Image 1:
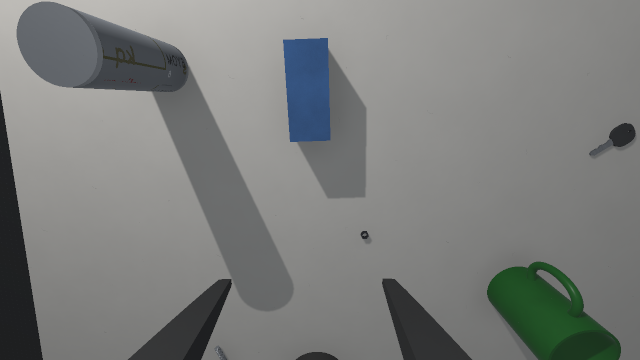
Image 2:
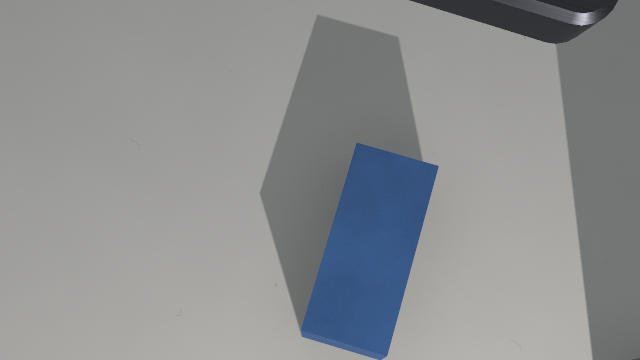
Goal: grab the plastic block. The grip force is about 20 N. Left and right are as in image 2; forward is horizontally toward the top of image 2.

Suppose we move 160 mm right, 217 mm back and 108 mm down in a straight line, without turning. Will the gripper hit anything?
Yes
